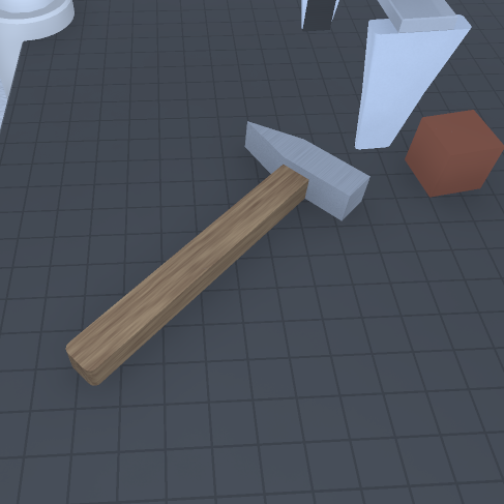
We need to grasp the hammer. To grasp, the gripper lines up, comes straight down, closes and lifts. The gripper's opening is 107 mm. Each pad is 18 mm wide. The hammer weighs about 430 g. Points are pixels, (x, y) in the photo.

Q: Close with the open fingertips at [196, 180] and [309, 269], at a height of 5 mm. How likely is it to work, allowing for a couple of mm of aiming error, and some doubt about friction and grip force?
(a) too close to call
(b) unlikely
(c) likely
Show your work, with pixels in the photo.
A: Way in: clear.
The fingers overlap it by 14 mm from their tips.
Width at the pads: 23 mm
Once gripped, the pads press on it head-on.
Weight: about 430 g
Center of mass: [297, 181], 48 mm horizontally from the middle of where it's gripped
The pads can hold that.
Answer: c
